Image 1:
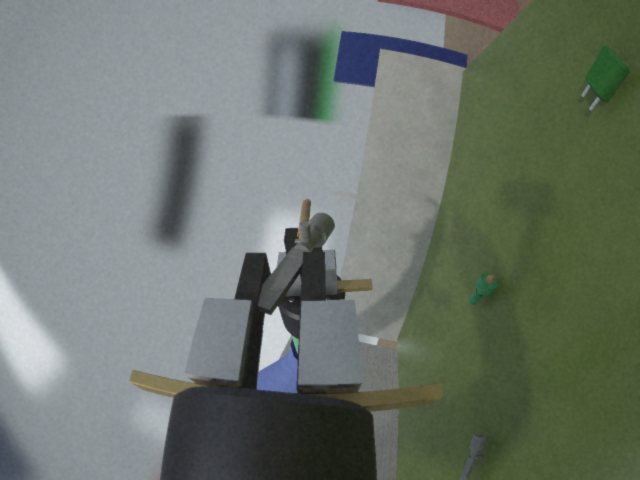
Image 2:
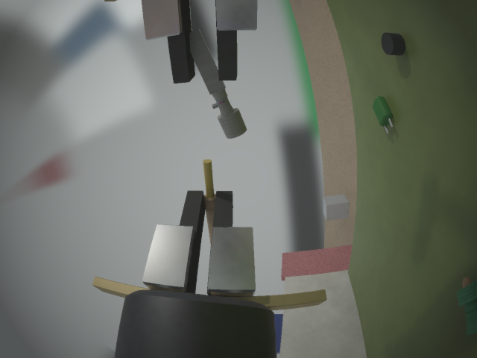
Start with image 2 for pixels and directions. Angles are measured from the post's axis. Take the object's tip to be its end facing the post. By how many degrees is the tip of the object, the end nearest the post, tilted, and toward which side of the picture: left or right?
22° to the right
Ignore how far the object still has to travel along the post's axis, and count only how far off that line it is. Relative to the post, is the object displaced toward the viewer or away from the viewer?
Away from the viewer
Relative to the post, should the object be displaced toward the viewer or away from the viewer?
Toward the viewer
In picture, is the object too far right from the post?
Yes
